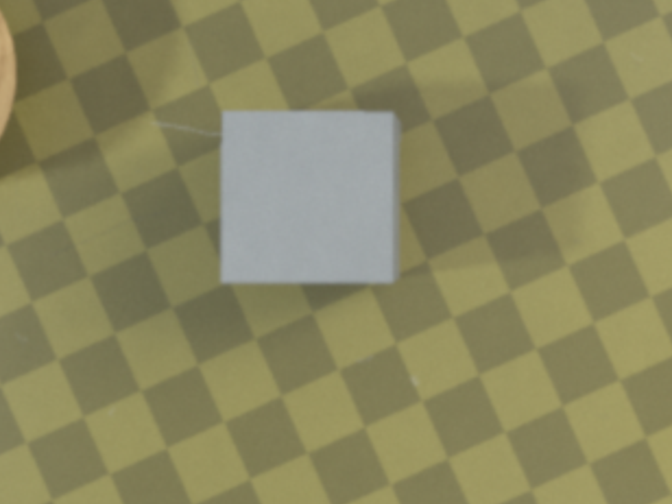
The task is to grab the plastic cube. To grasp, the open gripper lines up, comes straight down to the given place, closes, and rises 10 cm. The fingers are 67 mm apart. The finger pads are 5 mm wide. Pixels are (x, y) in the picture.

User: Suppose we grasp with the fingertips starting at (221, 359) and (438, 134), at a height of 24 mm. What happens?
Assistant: It slips out as the fingers close.
